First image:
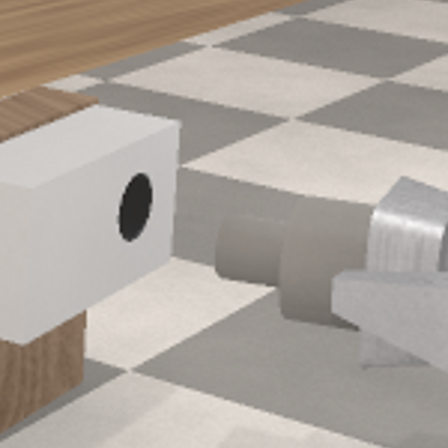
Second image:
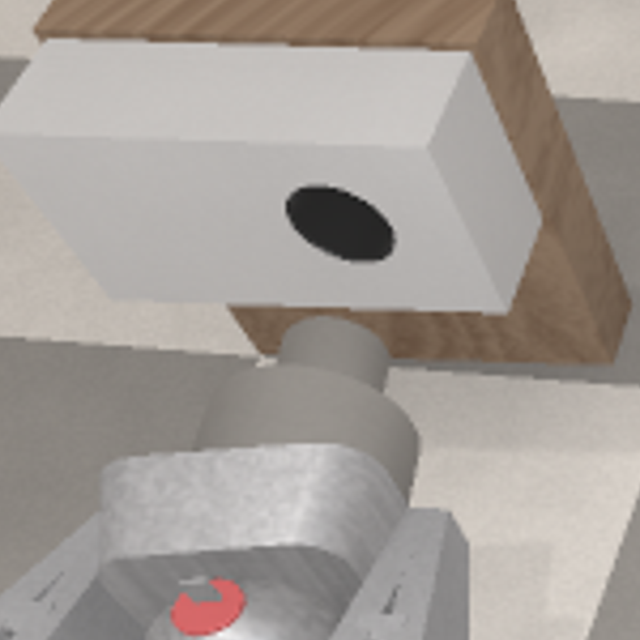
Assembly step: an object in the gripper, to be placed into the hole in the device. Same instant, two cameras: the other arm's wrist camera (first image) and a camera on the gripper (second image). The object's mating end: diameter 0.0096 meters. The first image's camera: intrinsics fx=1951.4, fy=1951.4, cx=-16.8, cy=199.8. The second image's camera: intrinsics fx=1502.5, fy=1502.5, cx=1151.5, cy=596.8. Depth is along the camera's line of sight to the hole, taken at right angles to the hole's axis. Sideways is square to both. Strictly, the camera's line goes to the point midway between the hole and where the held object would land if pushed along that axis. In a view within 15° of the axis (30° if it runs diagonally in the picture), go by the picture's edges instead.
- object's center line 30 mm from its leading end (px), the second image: (272, 593)
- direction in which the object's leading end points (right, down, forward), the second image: [-0.11, -0.82, 0.57]
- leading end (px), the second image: (338, 349)
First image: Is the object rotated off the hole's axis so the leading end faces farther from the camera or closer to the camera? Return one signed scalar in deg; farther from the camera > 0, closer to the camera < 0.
-8
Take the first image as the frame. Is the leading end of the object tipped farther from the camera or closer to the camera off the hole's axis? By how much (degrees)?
closer, 8°
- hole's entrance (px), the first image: (135, 207)
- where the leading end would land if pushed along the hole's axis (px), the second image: (381, 253)
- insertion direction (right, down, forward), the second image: [0.04, -0.83, 0.55]
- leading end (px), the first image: (224, 246)
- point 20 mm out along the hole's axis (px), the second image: (271, 370)
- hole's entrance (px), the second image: (341, 225)
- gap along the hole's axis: 14 mm
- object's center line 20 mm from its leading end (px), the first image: (358, 266)
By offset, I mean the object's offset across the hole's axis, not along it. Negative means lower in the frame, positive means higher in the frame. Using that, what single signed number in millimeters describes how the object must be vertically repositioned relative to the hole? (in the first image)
+3 mm
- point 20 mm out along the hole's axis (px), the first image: (258, 234)
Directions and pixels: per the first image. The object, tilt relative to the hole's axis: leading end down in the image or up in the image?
down
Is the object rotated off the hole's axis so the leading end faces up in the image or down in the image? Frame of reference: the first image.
down
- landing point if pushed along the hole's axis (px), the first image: (142, 227)
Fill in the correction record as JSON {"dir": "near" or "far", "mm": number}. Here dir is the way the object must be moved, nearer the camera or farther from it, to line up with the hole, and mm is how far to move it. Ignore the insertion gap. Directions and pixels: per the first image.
{"dir": "near", "mm": 4}
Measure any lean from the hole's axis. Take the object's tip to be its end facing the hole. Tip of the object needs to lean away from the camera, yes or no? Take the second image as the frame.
No
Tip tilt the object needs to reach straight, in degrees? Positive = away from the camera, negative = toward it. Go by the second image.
-6°
